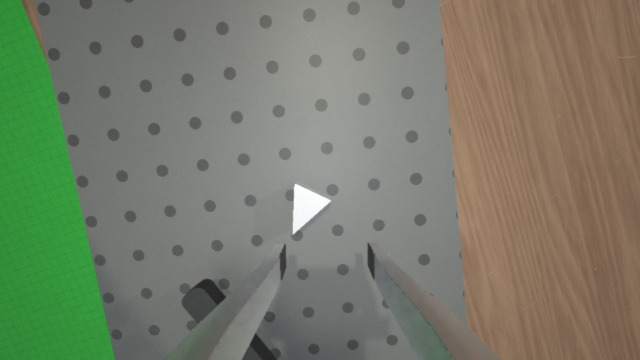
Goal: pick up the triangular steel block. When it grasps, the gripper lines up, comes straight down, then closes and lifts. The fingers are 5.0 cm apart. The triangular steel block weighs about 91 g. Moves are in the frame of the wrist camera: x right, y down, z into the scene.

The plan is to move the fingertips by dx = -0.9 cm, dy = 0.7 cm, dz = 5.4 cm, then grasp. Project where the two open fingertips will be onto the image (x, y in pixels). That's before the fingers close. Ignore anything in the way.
(284, 243) and (343, 242)

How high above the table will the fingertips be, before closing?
1.1 cm

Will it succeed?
No.

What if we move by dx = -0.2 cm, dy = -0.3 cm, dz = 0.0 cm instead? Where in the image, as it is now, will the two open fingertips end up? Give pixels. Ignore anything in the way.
(283, 250) and (364, 248)

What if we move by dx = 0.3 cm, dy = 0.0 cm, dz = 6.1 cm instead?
(298, 233) and (356, 232)
